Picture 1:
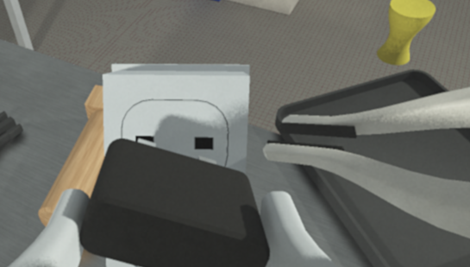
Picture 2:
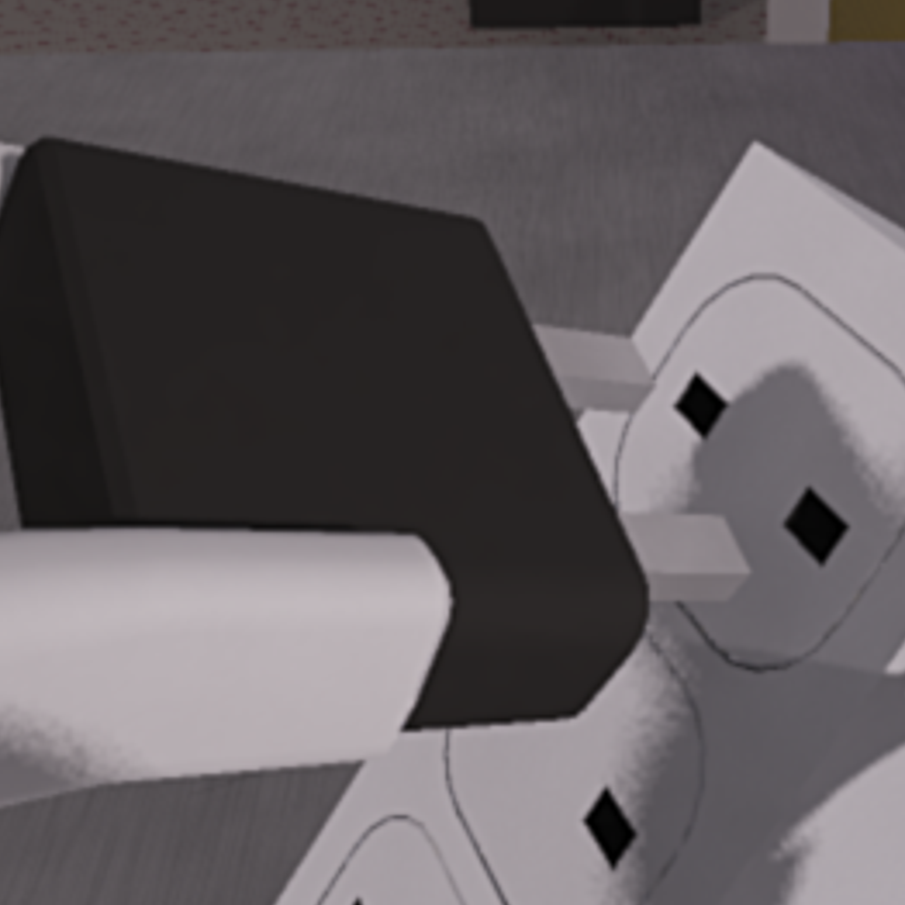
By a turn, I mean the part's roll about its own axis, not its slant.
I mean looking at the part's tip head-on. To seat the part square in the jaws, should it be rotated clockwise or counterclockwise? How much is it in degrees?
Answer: Clockwise, 16.9 degrees
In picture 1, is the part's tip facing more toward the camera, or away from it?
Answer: Away
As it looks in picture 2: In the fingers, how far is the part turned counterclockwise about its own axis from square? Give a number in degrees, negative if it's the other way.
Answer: -16.9
